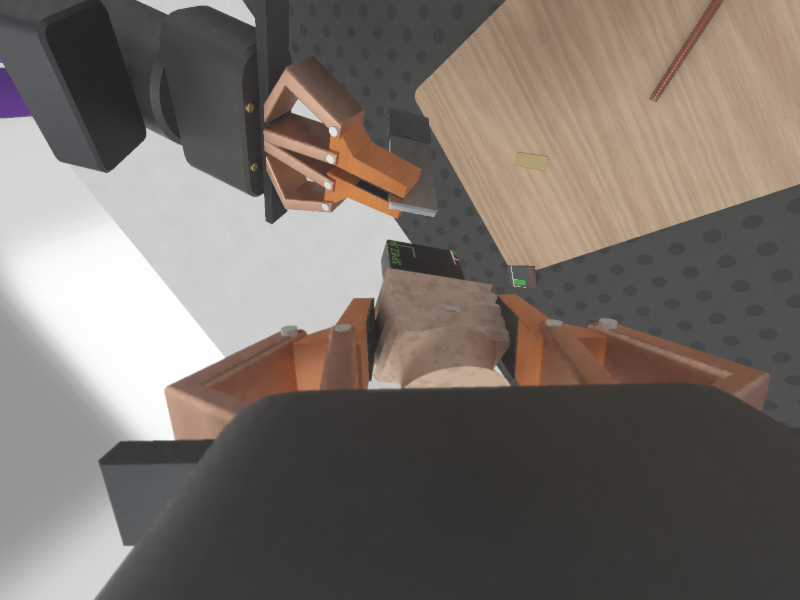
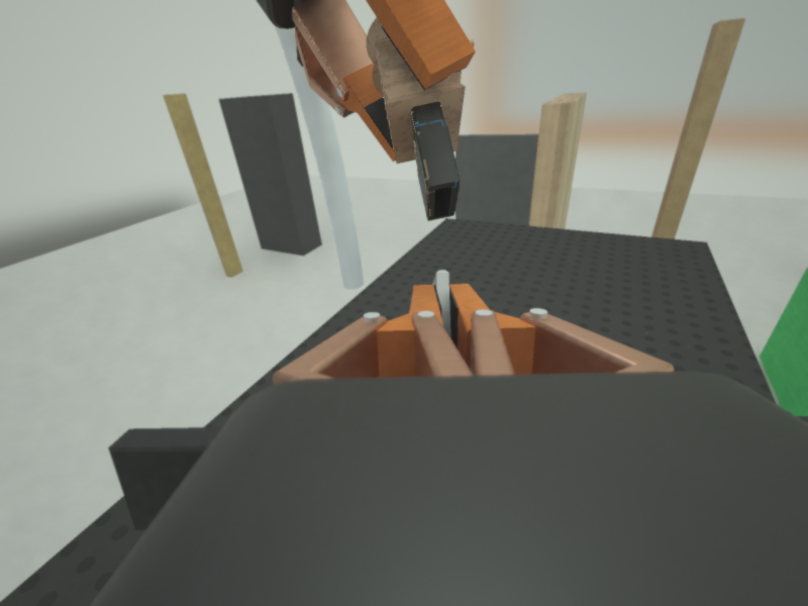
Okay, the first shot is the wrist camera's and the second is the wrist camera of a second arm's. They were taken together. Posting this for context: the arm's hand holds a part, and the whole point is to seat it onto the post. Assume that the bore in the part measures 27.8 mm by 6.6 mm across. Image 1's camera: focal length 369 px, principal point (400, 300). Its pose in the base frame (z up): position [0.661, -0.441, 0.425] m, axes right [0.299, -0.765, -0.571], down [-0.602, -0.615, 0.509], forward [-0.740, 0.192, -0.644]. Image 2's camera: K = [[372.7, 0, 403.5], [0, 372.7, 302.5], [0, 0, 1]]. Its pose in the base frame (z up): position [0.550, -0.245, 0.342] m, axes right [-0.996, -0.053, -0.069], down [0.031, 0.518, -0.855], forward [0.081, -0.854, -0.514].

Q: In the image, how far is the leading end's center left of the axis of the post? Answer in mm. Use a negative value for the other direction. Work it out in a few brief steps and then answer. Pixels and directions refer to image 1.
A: Leading end at (418, 256), post at (413, 211)
Gap along the axis ≈ 31.2 mm
Pushed straight on, it lands at (415, 214)
Its miss has a component of 2.1 px right
Scale that way ≈ 1.9 px/mm
Offset = 2.1 / 1.9 = 1.1 mm
Answer: -1.1
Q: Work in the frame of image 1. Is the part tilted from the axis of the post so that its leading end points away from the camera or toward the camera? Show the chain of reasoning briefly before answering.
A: Leading end at (418, 256)
50 mm back along its center line: (436, 333)
If it were straight, that would be at (423, 345)
The difference has a component of 10.0 px toward the camera
At about 1.4 px/mm, that's 10.0 / 1.4 = 7.1 mm
Its back end leans asin(7.1 / 50) = 8° that way, so its leading end points away from the camera
Answer: Away
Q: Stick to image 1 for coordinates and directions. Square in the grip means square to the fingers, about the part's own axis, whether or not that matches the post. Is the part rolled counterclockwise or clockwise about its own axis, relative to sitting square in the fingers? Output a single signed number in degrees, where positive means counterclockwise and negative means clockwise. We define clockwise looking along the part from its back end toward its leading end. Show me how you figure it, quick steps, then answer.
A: Across its leading end, its midline runs from (383, 250) to (451, 261)
Square in the fingers, that would run from (382, 259) to (453, 253)
So it's rolled about 17° clockwise
Answer: -17
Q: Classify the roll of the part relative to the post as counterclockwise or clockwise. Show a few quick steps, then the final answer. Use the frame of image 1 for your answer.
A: Across its leading end, its midline runs from (383, 250) to (451, 261)
Matched to the post, that would run from (383, 251) to (451, 260)
So it's rolled about 2° clockwise
Answer: Clockwise
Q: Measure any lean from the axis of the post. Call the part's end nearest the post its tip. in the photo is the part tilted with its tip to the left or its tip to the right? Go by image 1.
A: left
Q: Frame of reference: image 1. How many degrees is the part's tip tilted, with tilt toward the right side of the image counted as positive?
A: -6°
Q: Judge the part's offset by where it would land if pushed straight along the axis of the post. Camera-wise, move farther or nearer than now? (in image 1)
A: Nearer
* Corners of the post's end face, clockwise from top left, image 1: (391, 205), (435, 213), (433, 216), (390, 208)
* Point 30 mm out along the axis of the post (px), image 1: (415, 250)
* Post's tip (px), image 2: (439, 276)
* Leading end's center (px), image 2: (442, 203)
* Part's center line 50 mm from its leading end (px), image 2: (419, 98)
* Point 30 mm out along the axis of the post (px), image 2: (437, 204)
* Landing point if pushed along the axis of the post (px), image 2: (444, 276)
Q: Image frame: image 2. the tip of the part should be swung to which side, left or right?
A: left
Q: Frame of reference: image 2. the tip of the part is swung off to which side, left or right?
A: right
